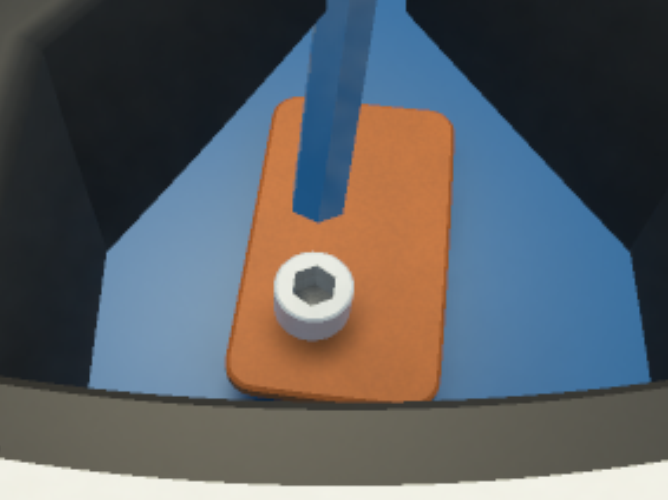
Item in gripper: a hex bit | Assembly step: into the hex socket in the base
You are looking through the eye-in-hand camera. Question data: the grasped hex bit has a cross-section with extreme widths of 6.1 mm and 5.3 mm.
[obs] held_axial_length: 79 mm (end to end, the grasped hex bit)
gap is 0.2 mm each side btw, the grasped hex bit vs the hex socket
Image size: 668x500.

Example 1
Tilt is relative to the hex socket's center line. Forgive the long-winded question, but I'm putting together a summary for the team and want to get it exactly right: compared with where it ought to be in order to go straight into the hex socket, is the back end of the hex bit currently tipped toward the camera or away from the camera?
Away

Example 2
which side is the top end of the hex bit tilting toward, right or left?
right

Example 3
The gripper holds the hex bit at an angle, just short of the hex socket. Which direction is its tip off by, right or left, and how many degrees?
Left, 3 degrees

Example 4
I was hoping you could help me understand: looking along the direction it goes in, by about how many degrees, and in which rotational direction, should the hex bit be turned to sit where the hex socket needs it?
6° clockwise

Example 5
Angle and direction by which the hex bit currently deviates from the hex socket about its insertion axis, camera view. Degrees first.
6° counterclockwise

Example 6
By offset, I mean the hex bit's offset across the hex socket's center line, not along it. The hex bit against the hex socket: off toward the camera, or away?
toward the camera

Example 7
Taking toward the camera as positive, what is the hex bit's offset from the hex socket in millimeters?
4.9 mm
